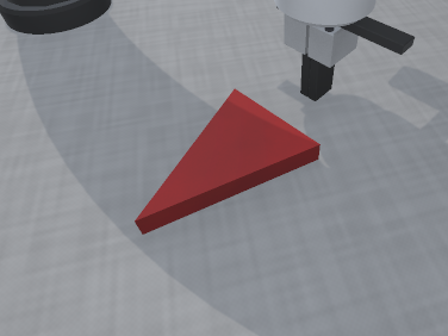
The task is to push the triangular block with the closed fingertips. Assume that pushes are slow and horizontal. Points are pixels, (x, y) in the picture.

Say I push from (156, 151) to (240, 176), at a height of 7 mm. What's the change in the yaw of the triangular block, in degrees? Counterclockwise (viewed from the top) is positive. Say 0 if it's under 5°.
35
